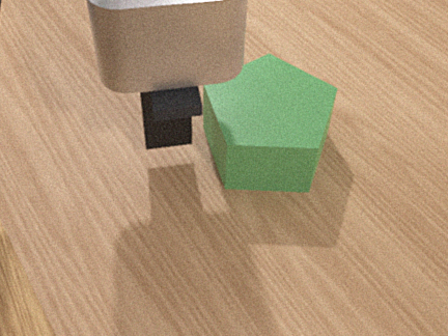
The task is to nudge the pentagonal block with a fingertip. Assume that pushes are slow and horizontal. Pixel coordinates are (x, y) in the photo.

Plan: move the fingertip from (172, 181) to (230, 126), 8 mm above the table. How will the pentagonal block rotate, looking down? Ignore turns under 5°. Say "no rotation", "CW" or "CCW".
CW
